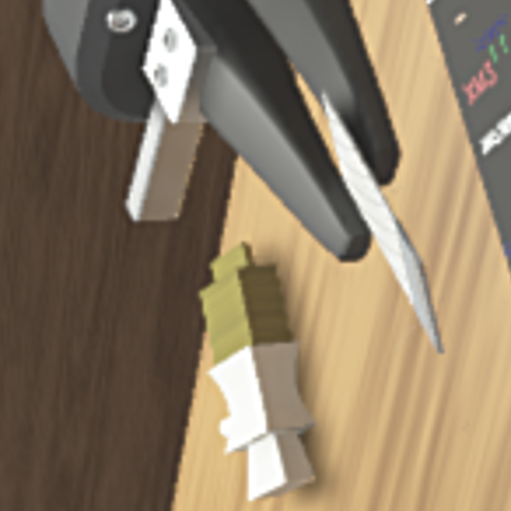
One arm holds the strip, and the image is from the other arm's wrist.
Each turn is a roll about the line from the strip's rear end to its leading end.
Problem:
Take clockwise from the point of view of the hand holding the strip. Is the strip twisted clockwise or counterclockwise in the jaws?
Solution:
Clockwise
